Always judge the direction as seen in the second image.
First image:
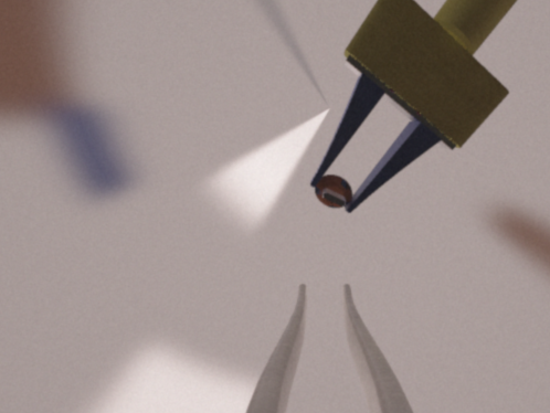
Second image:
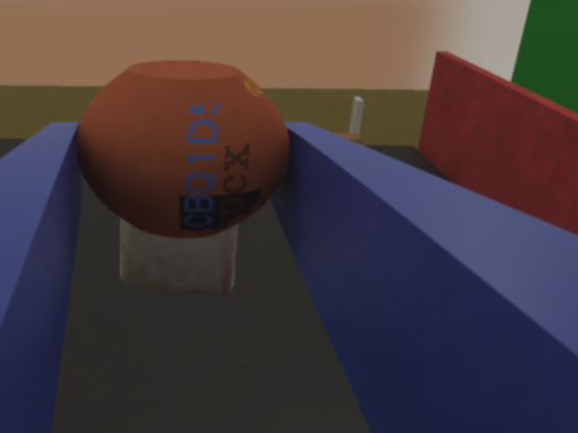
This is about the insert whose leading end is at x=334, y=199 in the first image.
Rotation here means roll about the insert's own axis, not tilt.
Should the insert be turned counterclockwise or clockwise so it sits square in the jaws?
counterclockwise
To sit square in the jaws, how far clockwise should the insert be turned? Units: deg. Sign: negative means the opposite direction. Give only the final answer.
-10
